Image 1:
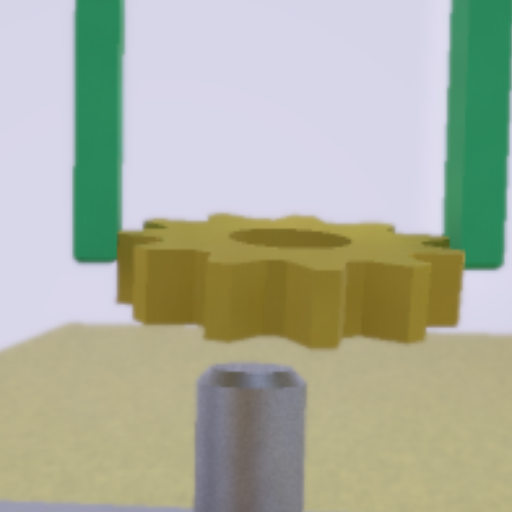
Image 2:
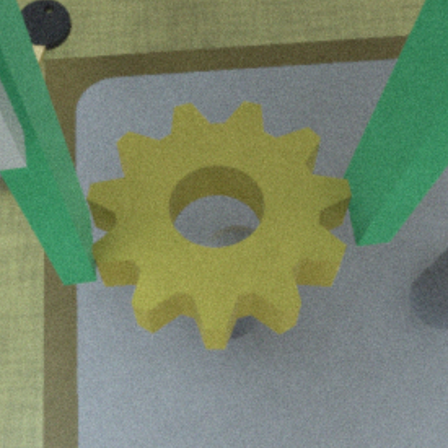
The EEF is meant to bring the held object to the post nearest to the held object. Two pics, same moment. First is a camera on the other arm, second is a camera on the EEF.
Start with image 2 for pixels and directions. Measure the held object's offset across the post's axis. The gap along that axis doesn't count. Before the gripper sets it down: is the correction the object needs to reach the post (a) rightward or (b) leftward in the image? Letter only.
a

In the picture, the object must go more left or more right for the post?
More right

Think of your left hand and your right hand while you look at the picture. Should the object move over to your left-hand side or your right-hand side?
It should move over to the right-hand side.

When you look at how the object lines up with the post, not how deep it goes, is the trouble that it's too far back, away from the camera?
Yes

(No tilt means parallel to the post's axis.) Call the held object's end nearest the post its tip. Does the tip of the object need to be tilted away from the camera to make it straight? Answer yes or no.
yes

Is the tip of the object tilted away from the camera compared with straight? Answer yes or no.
no

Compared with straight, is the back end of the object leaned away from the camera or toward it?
Away from the camera

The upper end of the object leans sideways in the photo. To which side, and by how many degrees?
Left, 3°
